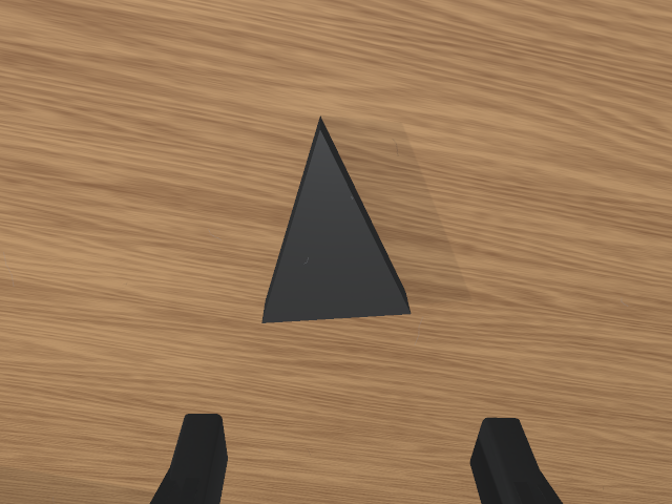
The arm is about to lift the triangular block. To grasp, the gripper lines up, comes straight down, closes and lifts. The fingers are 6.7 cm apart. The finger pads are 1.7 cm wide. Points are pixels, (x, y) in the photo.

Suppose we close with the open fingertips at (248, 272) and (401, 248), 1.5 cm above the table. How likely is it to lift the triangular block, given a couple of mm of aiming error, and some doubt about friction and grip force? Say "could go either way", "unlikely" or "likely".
could go either way
